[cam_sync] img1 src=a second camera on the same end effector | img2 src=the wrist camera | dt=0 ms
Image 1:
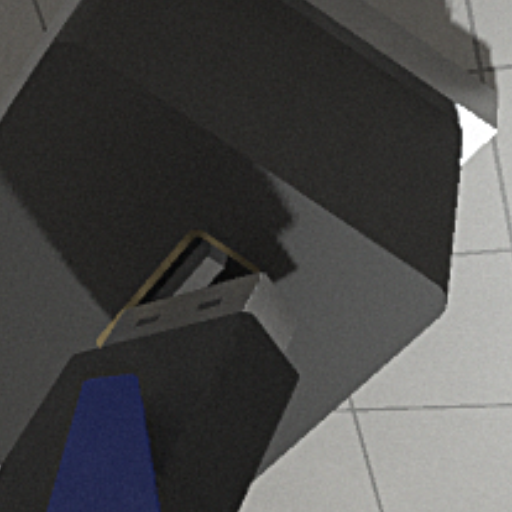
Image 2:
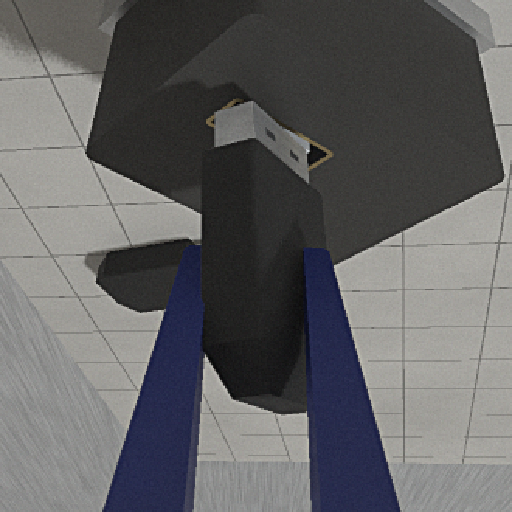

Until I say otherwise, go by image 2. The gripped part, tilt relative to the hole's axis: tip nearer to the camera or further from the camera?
Nearer
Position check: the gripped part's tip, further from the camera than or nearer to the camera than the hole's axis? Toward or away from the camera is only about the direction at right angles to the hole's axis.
Nearer
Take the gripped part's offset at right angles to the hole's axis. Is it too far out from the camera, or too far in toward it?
Too far in toward the camera, 4.6 mm.
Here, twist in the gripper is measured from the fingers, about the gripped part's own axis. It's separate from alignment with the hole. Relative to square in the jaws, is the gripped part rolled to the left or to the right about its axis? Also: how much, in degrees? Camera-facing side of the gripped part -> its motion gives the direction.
Left, 28 deg
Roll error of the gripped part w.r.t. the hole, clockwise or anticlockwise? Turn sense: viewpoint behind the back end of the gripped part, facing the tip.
Clockwise
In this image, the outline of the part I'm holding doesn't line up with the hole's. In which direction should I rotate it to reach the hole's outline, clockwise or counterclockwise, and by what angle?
Counterclockwise, 22°.
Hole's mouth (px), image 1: [175, 309]
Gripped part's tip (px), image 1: [208, 313]
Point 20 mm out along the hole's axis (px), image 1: [128, 434]
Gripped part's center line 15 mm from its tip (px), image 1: [153, 412]
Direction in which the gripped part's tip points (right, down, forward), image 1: [0.44, -0.59, 0.68]
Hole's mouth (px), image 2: [270, 138]
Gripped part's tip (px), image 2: [262, 131]
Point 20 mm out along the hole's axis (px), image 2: [267, 237]
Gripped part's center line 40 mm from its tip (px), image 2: [275, 379]
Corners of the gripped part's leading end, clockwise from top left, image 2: [214, 110], [252, 99], [306, 150], [271, 159]
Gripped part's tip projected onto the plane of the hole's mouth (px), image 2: [263, 121]
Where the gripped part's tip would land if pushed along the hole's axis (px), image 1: [213, 301]
